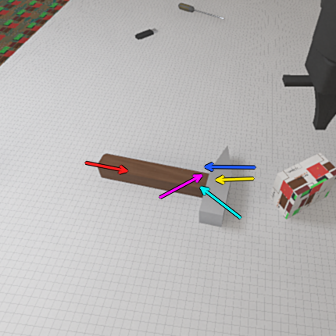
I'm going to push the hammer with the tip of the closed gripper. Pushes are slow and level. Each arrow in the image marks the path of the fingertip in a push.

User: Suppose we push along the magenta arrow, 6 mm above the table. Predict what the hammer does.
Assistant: It slides, and turns clockwise by about 45° (seen from above).
